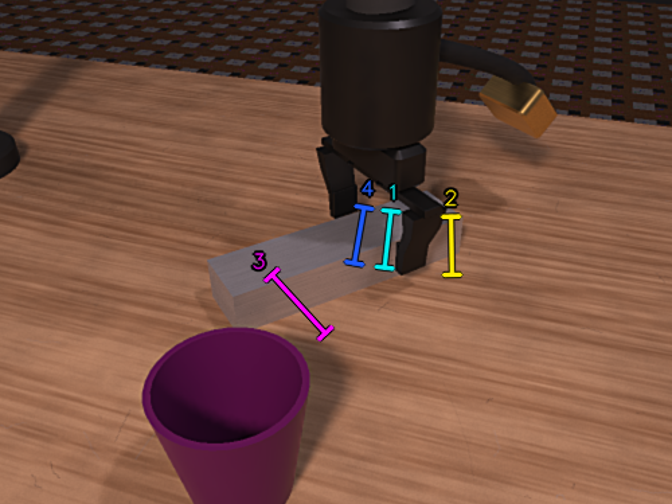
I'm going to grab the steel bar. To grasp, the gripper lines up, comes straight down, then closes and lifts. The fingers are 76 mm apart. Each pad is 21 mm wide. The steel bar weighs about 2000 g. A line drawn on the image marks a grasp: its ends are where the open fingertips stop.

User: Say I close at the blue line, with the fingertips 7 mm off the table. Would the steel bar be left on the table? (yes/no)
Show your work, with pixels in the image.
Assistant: Open fingertips: (354, 263) and (364, 207)
Way in: a finger hits the steel bar at (368, 237).
Answer: yes
